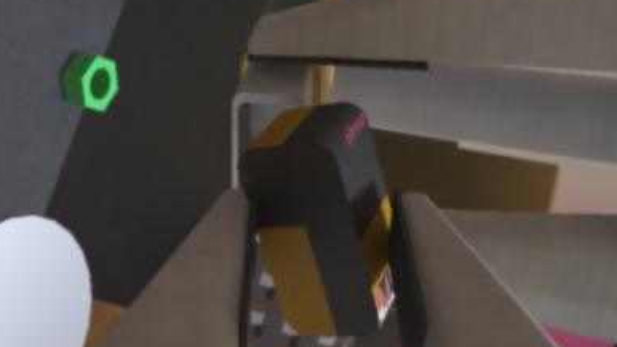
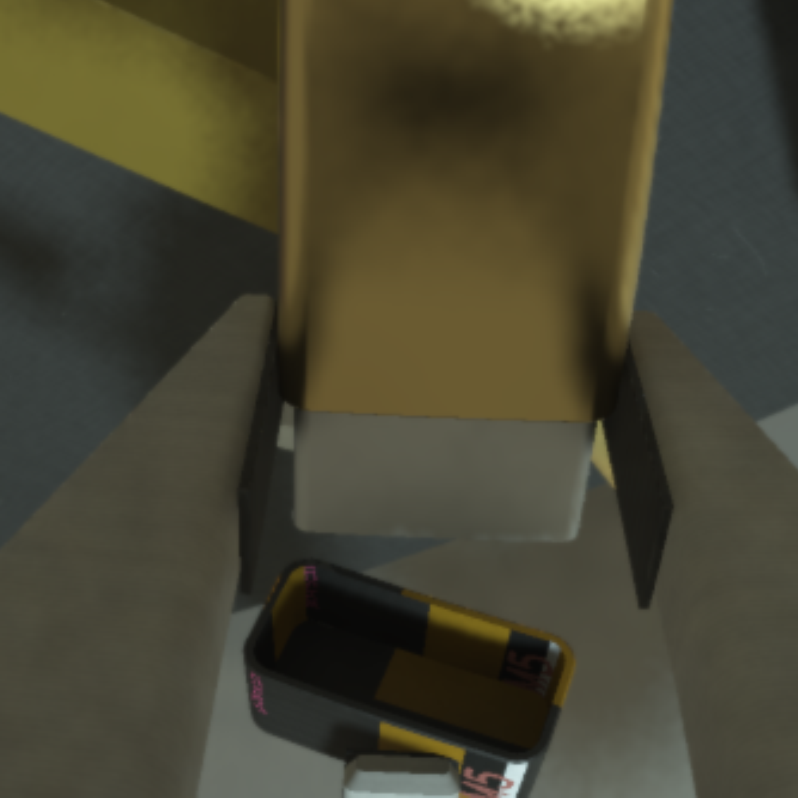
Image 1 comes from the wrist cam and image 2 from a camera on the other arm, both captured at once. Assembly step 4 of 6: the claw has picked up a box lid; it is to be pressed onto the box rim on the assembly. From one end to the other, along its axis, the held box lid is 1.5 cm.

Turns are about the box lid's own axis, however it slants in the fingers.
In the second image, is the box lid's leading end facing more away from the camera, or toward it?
toward
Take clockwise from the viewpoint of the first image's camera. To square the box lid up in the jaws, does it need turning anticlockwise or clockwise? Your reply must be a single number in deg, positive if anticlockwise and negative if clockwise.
-18
